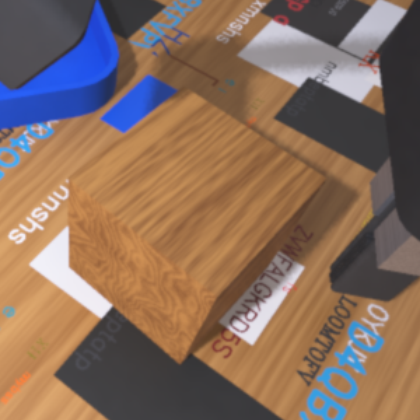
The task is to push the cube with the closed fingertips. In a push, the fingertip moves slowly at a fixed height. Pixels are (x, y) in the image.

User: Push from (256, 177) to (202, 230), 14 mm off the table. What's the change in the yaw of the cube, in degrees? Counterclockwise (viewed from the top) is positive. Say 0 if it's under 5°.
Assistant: 0
